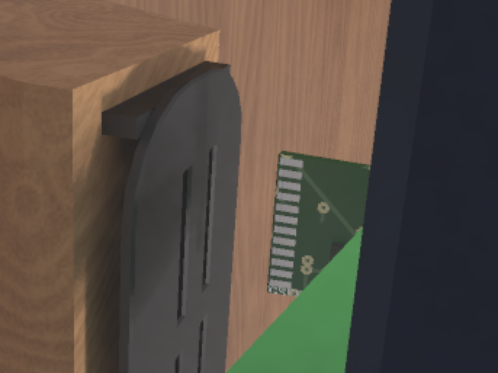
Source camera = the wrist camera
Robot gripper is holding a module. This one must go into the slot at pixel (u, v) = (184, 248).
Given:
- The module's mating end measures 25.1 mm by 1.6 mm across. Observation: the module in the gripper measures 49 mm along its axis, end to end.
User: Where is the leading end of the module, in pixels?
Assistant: (273, 223)
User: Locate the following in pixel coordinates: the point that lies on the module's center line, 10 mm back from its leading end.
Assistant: (334, 232)
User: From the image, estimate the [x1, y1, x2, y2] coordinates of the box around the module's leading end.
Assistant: [266, 150, 281, 292]
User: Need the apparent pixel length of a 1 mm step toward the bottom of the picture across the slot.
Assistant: 6.8
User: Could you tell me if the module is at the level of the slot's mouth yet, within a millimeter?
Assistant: No
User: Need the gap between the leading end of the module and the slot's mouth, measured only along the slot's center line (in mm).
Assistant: 12 mm
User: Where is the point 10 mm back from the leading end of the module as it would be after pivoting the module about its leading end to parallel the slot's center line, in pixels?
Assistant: (335, 231)
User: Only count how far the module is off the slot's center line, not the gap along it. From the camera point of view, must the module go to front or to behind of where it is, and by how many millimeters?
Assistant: To front, 3 mm
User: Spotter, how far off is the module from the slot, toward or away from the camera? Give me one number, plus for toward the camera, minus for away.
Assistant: -3 mm
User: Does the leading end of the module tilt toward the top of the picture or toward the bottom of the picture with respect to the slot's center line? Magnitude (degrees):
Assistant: Up, 1°
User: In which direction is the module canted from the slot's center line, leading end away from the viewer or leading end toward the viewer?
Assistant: Away
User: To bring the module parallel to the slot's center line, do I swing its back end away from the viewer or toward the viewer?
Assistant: Away
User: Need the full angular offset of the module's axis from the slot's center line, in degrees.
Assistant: 2°
